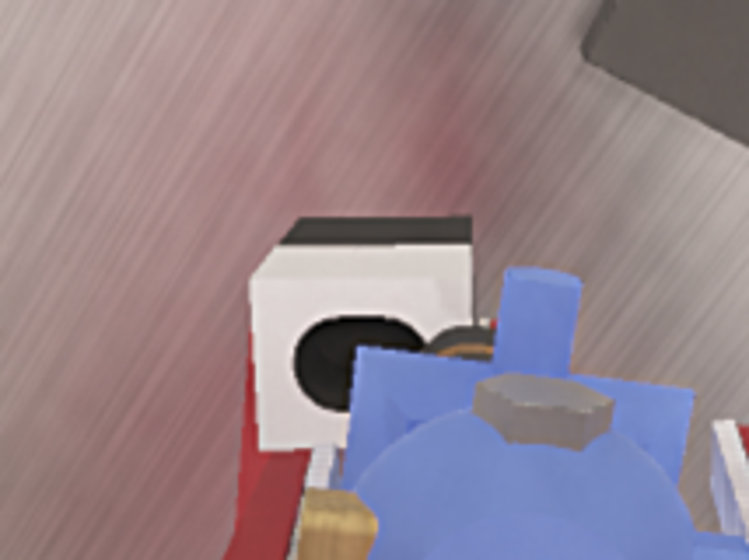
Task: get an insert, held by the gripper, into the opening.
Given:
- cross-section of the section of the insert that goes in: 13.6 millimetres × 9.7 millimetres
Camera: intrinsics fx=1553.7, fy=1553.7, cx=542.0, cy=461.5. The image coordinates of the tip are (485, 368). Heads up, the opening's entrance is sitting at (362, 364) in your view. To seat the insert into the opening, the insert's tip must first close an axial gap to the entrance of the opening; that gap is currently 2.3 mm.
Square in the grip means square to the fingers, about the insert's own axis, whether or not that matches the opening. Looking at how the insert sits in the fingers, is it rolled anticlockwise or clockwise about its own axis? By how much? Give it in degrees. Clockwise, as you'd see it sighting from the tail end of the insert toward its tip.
Clockwise, 11.4 deg
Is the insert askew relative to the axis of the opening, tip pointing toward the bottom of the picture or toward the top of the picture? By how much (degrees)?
0.0 deg
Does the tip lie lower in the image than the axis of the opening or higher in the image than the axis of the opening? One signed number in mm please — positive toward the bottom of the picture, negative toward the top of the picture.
0
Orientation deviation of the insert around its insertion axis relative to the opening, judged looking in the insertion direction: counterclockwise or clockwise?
clockwise
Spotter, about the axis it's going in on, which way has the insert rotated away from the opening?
Clockwise
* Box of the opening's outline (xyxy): [292, 315, 431, 413]
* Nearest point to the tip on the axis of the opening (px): (360, 370)
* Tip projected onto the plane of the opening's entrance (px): (485, 362)
